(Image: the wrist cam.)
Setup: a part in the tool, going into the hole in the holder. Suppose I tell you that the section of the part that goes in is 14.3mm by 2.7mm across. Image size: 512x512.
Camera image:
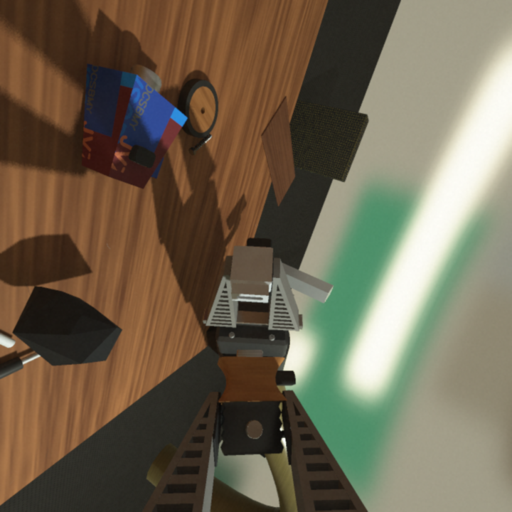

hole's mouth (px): (249, 298)
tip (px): (249, 350)
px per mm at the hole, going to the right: 1.6
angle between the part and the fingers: 43 deg
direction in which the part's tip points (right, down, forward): [-0.02, -0.86, 0.50]
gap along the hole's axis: 31 mm
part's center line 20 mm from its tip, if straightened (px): (246, 390)
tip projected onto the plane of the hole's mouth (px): (253, 298)
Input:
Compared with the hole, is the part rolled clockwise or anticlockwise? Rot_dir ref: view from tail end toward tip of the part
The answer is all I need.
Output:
clockwise
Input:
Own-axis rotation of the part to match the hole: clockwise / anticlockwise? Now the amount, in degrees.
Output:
9 deg anticlockwise
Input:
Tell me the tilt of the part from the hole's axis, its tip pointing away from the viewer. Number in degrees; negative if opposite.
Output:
-1
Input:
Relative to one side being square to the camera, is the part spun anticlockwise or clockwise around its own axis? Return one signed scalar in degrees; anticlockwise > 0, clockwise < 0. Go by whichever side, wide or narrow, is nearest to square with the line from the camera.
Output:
-9
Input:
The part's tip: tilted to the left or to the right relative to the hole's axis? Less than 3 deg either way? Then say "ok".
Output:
left
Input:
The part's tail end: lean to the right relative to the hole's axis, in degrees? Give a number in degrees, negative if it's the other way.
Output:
5
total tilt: 5 deg
